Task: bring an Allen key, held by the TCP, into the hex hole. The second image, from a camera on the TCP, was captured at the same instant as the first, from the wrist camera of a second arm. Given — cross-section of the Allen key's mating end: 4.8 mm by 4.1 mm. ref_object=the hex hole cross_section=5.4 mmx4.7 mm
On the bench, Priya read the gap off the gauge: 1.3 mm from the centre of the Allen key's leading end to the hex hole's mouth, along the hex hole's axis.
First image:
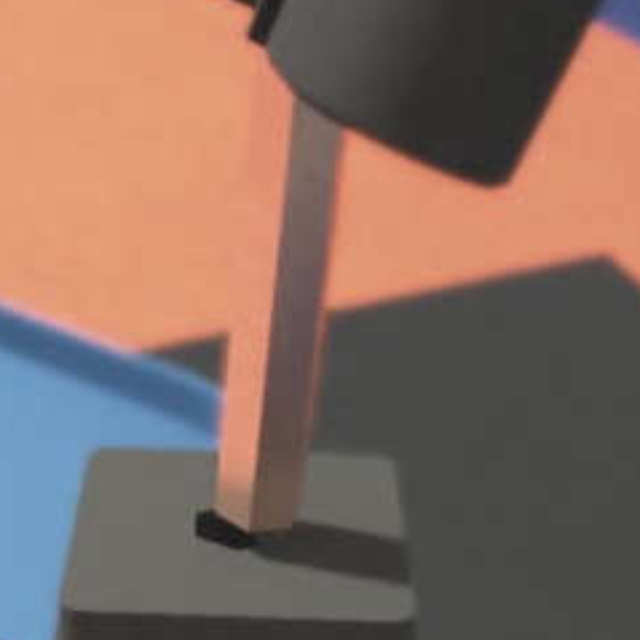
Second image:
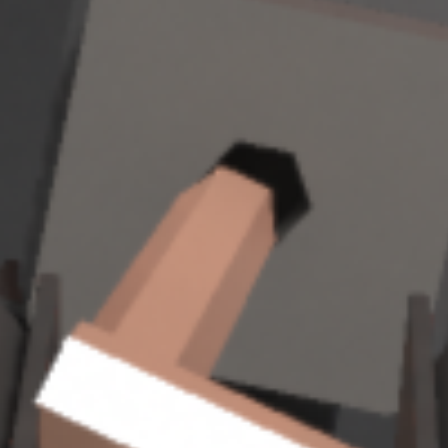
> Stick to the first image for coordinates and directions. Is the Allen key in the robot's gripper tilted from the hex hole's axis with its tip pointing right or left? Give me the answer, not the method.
left
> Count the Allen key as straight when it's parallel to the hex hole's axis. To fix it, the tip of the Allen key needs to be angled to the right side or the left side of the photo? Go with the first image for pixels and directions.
It needs to be angled to the right side.
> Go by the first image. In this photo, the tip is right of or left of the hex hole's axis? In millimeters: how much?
1.0 mm right
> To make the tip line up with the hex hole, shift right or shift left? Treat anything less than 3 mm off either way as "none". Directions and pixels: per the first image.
none
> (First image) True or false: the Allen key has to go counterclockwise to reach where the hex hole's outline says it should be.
True.
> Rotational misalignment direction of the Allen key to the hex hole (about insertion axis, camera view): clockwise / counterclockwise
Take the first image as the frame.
clockwise
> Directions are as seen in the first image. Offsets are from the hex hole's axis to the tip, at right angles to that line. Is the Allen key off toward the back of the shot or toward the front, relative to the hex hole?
Toward the front
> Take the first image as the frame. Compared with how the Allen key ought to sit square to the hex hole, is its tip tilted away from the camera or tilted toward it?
Away from the camera
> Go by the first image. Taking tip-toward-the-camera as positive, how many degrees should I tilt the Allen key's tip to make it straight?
3.9 degrees
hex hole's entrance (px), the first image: (239, 526)
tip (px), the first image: (258, 513)
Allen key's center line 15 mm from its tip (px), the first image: (287, 241)
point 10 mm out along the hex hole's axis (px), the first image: (245, 349)
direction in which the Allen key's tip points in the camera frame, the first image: [-0.08, 0.80, 0.59]
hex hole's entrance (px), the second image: (254, 195)
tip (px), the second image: (228, 216)
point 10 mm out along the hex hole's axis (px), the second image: (244, 237)
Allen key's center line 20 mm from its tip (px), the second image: (160, 332)
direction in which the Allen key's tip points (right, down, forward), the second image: [0.12, -0.20, 0.97]
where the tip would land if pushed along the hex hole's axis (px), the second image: (229, 211)
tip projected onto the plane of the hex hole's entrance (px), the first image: (257, 535)
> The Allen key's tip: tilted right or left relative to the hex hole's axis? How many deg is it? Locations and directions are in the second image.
4.5 deg right
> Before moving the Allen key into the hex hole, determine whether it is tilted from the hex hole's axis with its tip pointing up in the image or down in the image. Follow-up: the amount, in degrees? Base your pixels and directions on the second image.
2.2 deg up
